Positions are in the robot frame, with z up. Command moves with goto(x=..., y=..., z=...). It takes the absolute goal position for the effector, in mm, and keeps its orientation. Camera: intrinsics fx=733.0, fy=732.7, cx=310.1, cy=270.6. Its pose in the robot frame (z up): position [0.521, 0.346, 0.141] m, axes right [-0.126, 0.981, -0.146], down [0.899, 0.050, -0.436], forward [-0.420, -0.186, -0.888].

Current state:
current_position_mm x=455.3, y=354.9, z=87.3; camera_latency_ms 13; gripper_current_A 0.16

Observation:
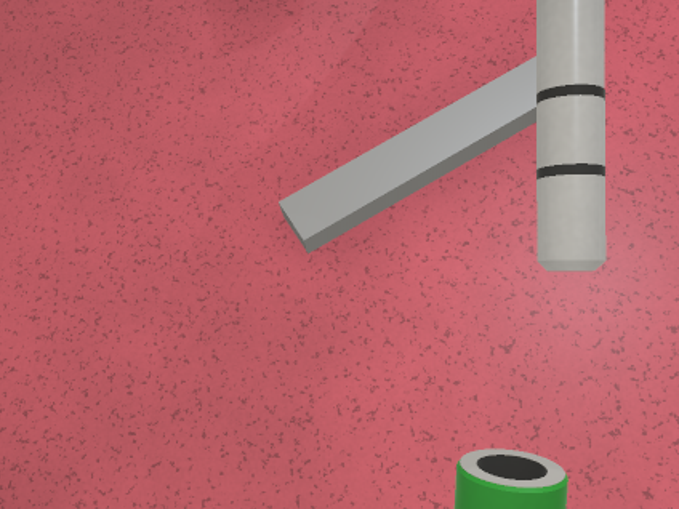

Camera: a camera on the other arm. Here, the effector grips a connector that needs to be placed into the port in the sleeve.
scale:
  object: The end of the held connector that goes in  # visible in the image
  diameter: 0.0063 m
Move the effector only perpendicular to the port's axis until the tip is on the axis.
goto(x=455.6, y=350.4, z=87.7)

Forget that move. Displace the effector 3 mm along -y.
goto(x=455.3, y=351.9, z=87.3)
